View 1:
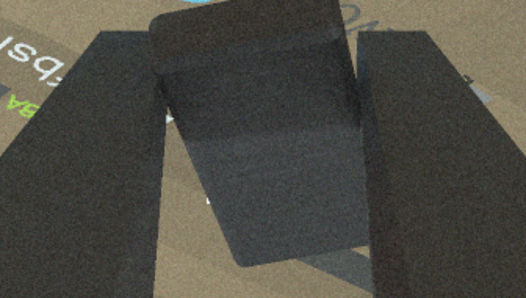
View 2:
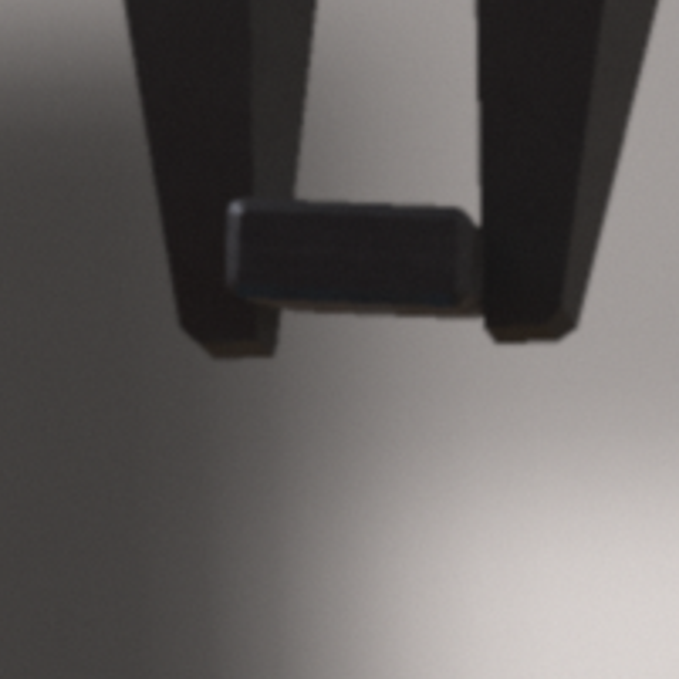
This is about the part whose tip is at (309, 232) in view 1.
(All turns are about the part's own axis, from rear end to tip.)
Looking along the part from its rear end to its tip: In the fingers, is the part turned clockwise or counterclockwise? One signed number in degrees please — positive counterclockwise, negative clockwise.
5

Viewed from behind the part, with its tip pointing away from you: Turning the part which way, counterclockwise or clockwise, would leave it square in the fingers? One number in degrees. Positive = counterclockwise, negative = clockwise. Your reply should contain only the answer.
-5
